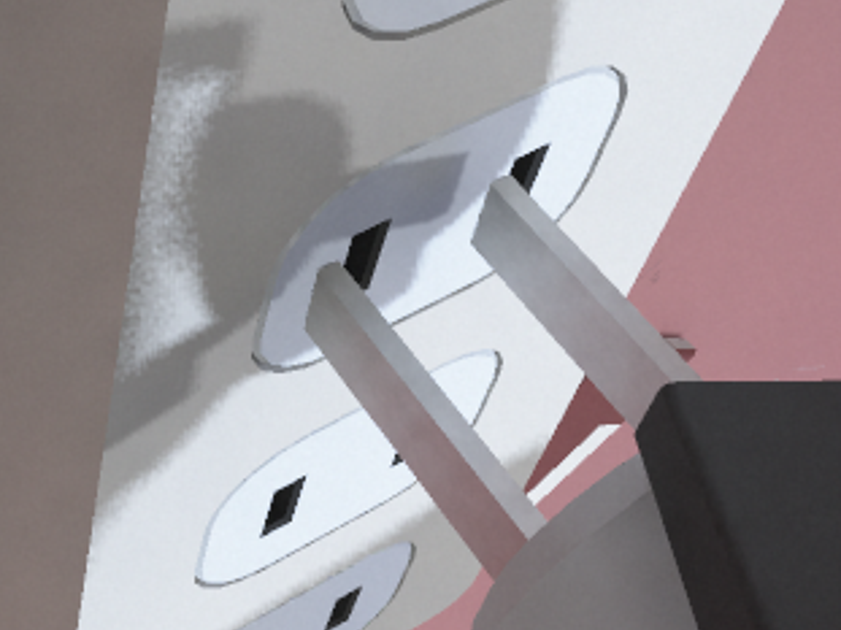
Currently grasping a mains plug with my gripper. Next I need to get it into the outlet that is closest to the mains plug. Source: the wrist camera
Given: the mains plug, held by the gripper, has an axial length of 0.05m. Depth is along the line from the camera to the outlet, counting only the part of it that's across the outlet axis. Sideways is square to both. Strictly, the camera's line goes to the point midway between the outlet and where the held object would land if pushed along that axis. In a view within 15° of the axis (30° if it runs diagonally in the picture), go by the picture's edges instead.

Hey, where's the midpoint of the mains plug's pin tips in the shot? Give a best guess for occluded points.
(403, 247)

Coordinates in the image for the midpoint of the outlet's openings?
(441, 224)

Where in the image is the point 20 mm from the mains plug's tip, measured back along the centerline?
(650, 540)

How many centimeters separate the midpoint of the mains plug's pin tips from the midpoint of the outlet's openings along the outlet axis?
0.2 cm

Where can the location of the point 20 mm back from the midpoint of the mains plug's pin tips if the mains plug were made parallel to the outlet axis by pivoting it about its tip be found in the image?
(650, 540)

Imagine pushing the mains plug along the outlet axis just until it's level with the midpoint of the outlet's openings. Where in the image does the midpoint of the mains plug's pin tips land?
(384, 225)

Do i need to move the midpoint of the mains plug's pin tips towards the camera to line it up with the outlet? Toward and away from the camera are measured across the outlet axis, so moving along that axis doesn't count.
No

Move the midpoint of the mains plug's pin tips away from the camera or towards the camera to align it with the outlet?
Away

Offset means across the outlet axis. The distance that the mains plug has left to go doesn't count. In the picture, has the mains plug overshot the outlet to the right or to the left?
It has overshot to the left.

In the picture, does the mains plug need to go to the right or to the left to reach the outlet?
It needs to go to the right.

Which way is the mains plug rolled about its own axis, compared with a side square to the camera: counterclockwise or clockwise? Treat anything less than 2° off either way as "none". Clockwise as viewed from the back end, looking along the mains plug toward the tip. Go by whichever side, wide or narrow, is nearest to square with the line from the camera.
Clockwise

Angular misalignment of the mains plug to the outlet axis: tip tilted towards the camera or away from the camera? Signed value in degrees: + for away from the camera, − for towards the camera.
0

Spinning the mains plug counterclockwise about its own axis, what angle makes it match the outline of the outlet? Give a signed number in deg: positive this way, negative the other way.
-2

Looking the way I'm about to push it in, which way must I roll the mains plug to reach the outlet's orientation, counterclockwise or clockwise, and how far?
Clockwise, 2°.
